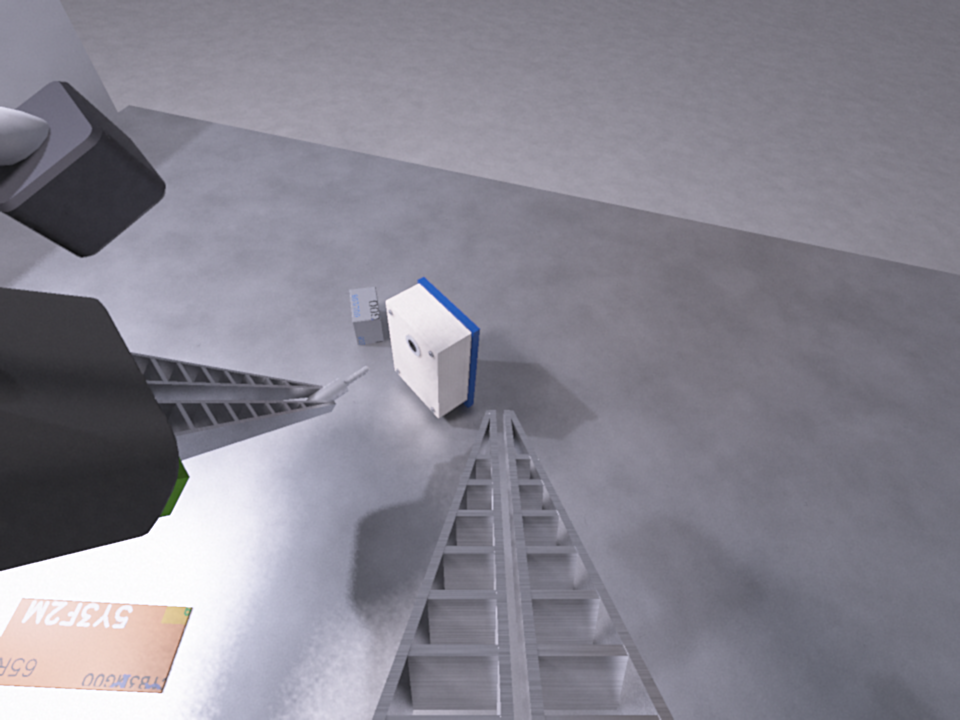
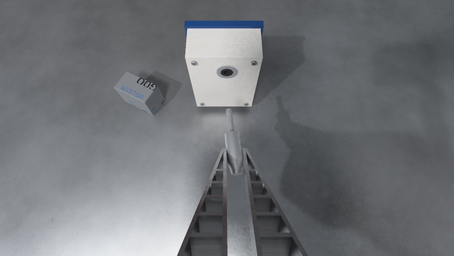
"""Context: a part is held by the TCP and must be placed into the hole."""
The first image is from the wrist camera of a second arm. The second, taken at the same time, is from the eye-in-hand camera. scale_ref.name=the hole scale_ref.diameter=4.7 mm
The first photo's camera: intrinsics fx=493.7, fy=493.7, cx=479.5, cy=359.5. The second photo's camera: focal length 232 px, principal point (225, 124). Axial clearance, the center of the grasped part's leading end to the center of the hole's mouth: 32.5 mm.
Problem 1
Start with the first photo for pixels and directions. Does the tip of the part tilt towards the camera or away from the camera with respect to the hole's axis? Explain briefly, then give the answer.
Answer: If it were straight, the part would be seen about 76° from end-on
It's seen about 70° from end-on
Its rear end leans 76 - 70 = 6° towards the camera, so its tip points away from the camera
=> Away
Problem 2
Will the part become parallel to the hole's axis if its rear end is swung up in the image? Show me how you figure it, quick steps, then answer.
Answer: Tip at (368, 368)
30 mm back along its center line: (325, 396)
If it were straight, that would be at (322, 394)
The difference has a component of 3.0 px down in the image
At about 1.78 px/mm, that's 3.0 / 1.78 = 1.7 mm
Its rear end leans asin(1.7 / 30) = 3° that way, so its tip points up in the image
=> Yes
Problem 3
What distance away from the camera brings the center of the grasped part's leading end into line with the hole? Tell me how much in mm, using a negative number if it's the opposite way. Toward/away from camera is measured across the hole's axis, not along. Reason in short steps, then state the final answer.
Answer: The first photo: tip at (368, 368), hole at (412, 345)
The second photo: tip at (228, 109), hole at (226, 72)
Let g be the gap along the axis, d the offset away from the first photo's camera, and s the offset downward in the first photo
s ≈ -1.6 mm
In the first photo it looks 29.1 mm out along the axis: 0.94 g + 0.33 d = 29.1
In the second photo it looks 1.2 mm across the axis (right is positive): -0.58 d + 0.82 s = 1.2
Solving: g = 32.5 mm, d = -4.3 mm
=> 4.3
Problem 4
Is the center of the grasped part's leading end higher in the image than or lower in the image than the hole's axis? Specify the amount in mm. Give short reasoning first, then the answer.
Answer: Tip at (368, 368), hole at (412, 345)
Gap along the axis ≈ 32.5 mm
Pushed straight in, it lands at (413, 342)
Its miss has a component of 2.7 px up in the image
Scale that way ≈ 1.61 px/mm
Offset = 2.7 / 1.61 = 1.7 mm
=> 1.7 mm higher
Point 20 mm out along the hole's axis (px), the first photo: (385, 361)
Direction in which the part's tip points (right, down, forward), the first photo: [0.69, -0.52, 0.51]
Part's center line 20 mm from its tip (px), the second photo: (232, 136)
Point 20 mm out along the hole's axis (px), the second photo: (226, 96)
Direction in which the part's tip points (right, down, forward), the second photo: [-0.10, -0.90, 0.42]
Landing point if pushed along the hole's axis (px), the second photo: (228, 68)
